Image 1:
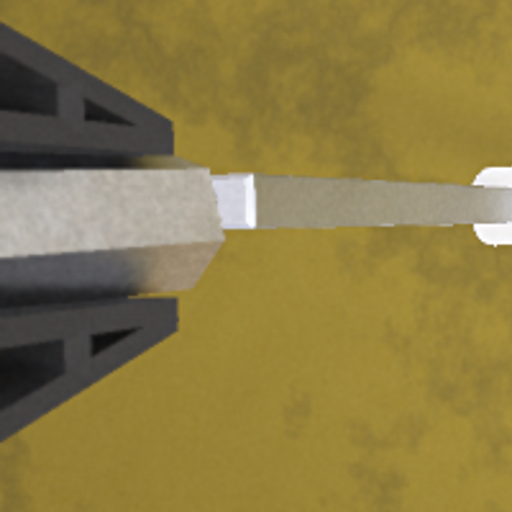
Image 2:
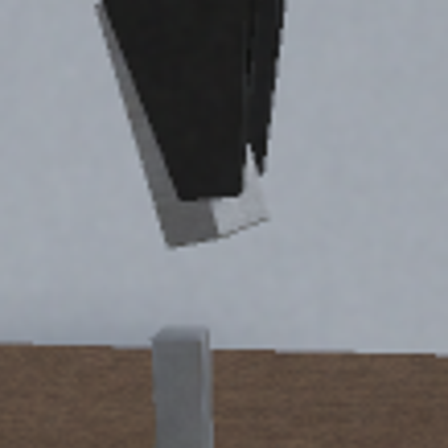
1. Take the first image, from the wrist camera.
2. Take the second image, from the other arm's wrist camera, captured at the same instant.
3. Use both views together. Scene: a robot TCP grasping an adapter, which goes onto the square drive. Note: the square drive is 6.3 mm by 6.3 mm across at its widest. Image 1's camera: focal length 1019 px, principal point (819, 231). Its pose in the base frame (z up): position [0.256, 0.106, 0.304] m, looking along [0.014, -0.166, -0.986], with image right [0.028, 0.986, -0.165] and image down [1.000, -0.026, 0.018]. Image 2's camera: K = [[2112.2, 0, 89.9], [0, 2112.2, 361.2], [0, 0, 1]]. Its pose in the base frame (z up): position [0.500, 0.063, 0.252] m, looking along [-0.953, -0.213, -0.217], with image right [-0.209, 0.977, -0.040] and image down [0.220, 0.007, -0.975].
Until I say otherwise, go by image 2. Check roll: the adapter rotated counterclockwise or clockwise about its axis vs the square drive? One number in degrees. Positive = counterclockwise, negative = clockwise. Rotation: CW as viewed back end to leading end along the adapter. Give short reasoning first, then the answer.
Across its leading end, its midline runs from (168, 240) to (267, 219)
Matched to the square drive, that would run from (162, 244) to (272, 215)
So it's rolled about 18° clockwise
Answer: -18
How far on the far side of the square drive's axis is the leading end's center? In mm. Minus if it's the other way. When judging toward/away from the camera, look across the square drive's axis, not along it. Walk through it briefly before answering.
Image 2: leading end at (217, 230), square drive at (180, 330)
Image 1: leading end at (180, 219), square drive at (226, 201)
Let g be the gap along the axis, d the offset away from image 2's camera, and s the offset to the right in image 2
s ≈ 4.7 mm
In image 2 it looks 11.8 mm out along the axis: 0.98 g + 0.2 d = 11.8
In image 1 it looks 1.8 mm across the axis (down is positive): -0.98 d - 0.21 s = 1.8
Solving: g = 12.6 mm, d = -2.8 mm
Answer: -2.8
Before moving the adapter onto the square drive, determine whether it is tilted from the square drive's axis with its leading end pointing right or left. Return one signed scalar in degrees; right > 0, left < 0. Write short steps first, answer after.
Leading end at (217, 230)
10 mm back along its center line: (193, 149)
If it were straight, that would be at (214, 145)
The difference has a component of 21.4 px left
At about 8.52 px/mm, that's 21.4 / 8.52 = 2.5 mm
Its back end leans asin(2.5 / 10) = 14° that way, so its leading end points right
Answer: 14
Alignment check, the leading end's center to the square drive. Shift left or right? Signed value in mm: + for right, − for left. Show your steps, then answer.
Leading end at (217, 230), square drive at (180, 330)
Gap along the axis ≈ 12.6 mm
Pushed straight on, it lands at (219, 334)
Its miss has a component of 39.2 px right
Scale that way ≈ 8.3 px/mm
Offset = 39.2 / 8.3 = 4.7 mm
Answer: -4.7
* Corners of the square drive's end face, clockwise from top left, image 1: (204, 179), (245, 177), (247, 224), (206, 225)
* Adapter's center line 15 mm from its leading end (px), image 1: (16, 228)
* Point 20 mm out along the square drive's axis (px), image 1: (72, 199)
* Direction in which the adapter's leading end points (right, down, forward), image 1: [0.40, -0.07, 0.91]
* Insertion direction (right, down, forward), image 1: [0.17, -0.02, 0.99]
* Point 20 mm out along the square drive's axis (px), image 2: (175, 166)
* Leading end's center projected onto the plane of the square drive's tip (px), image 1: (266, 218)
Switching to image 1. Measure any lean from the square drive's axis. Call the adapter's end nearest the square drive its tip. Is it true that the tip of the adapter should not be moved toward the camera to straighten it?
Yes
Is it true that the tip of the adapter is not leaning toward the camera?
No
